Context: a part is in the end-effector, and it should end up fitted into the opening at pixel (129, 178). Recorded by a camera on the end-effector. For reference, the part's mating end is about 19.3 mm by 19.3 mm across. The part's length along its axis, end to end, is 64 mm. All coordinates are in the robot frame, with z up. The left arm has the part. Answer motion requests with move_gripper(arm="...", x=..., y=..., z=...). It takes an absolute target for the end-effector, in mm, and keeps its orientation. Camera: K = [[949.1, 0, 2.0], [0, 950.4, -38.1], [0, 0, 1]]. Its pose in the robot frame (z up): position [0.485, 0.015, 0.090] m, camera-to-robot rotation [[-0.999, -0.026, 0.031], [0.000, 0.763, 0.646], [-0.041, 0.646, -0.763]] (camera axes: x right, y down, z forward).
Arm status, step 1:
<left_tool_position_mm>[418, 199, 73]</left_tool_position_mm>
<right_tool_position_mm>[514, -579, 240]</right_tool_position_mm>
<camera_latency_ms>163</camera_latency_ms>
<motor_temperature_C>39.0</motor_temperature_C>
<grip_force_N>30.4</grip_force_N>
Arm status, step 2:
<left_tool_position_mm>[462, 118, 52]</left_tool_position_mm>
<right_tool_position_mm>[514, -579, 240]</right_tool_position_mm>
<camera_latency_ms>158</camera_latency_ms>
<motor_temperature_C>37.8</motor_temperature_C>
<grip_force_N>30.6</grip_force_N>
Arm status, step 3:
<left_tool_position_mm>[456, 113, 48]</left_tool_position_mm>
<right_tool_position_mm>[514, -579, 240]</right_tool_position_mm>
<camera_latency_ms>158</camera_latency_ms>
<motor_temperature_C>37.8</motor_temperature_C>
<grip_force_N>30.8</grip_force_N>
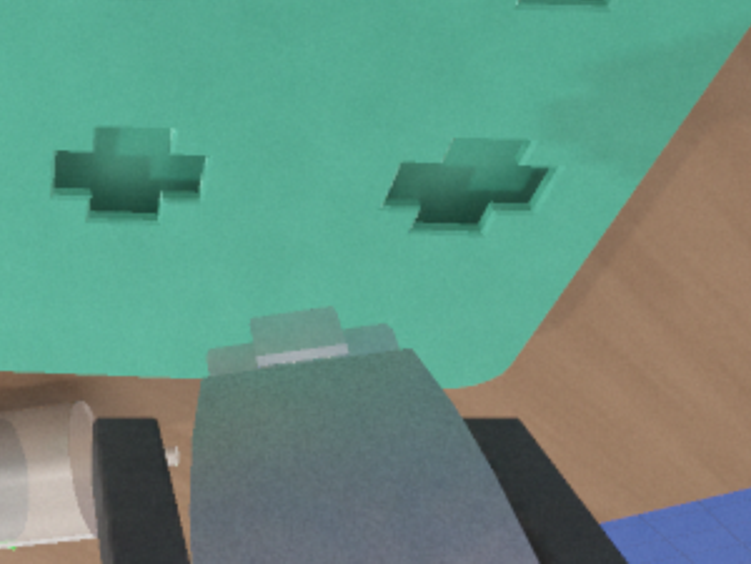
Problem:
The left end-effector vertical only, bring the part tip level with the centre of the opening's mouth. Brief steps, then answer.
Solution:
Now at [456, 113, 48]
Move by [0, 0, -29]
x: 456 + 0 = 456
y: 113 + 0 = 113
z: 48 - 29 = 19
Answer: move_gripper(arm="left", x=456, y=113, z=19)

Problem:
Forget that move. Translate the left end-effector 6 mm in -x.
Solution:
move_gripper(arm="left", x=450, y=113, z=48)

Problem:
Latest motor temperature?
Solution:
37.8 C
